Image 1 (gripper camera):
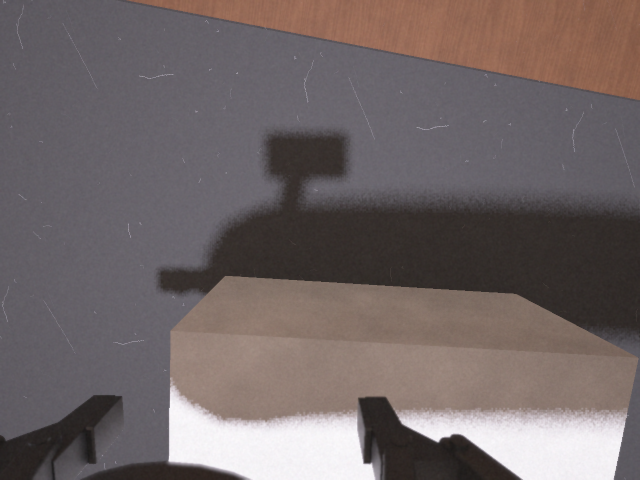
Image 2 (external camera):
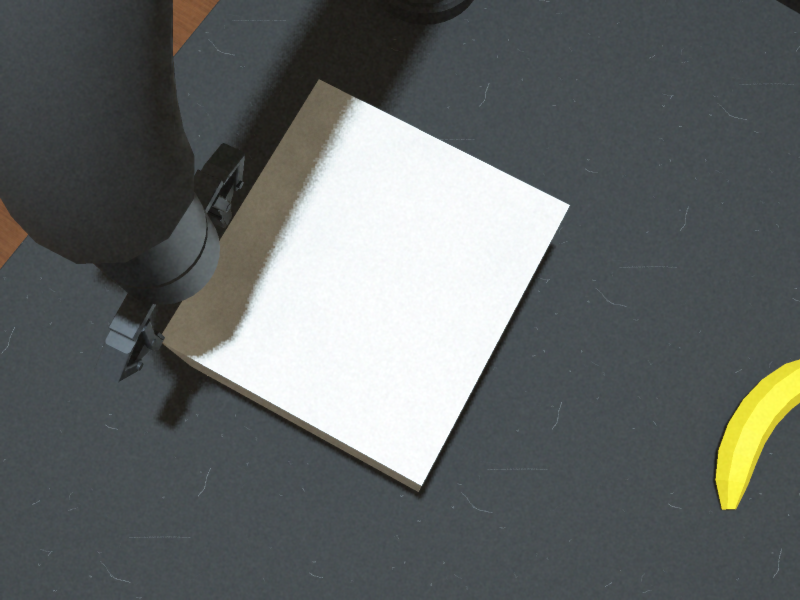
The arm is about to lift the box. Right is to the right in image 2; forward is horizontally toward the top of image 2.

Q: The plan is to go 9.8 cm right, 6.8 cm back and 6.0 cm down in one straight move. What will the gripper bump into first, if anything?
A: The box
